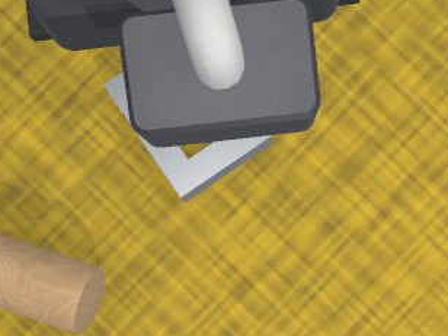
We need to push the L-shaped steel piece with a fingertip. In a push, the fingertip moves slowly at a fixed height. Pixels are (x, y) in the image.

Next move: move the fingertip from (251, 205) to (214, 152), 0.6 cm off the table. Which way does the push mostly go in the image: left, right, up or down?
up

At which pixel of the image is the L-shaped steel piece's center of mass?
(183, 142)

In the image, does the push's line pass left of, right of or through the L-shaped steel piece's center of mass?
Right of it

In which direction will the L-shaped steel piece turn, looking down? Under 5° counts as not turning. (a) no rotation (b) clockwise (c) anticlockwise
c
